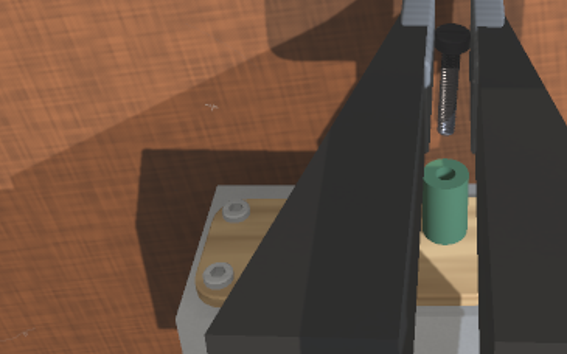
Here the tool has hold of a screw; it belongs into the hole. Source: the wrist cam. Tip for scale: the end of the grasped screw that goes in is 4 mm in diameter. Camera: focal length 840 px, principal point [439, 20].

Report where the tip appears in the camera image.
[445, 130]

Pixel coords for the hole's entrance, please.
[445, 173]

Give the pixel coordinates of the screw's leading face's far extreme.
[445, 125]

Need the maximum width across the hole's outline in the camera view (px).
20 px

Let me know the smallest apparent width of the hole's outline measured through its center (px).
13 px

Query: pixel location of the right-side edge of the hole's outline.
[455, 173]

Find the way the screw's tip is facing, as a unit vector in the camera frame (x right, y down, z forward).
[-0.05, 0.86, 0.51]

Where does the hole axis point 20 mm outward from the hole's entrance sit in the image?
[446, 100]

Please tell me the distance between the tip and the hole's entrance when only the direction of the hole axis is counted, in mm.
10.9 mm

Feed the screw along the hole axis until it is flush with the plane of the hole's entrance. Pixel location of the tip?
[445, 169]

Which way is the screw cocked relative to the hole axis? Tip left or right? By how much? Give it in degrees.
left, 3°

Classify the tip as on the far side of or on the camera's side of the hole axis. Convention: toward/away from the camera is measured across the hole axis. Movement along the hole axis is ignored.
far side

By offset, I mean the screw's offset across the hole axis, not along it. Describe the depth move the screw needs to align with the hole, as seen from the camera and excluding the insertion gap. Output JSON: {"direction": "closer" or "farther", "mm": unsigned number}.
{"direction": "closer", "mm": 1.4}
